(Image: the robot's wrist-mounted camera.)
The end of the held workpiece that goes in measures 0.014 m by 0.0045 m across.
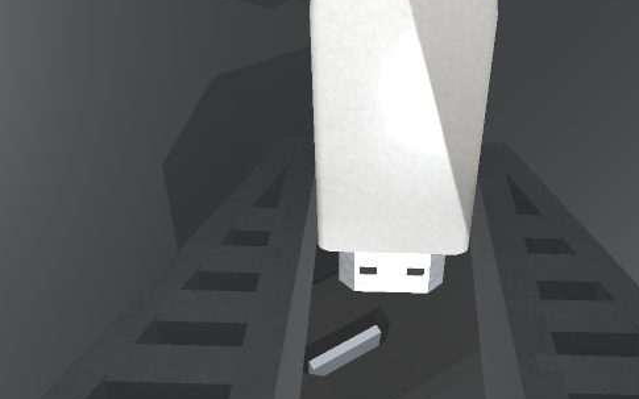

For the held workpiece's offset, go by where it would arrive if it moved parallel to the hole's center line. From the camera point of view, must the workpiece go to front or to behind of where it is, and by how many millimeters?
To front, 4.1 mm
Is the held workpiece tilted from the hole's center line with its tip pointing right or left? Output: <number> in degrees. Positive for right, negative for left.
4.5
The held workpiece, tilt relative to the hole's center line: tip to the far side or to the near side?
Near side
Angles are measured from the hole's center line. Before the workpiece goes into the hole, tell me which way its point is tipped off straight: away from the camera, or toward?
Toward
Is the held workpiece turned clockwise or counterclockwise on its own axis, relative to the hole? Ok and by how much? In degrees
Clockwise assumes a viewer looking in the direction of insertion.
Clockwise, 33.6°
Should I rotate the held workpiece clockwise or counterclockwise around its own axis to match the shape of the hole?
Counterclockwise
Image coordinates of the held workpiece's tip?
(390, 280)
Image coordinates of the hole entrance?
(346, 343)
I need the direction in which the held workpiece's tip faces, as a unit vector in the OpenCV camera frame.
[-0.02, 0.84, 0.53]
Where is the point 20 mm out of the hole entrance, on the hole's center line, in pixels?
(354, 264)
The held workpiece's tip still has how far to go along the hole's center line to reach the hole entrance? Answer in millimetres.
11.3 mm
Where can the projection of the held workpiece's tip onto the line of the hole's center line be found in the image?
(350, 301)
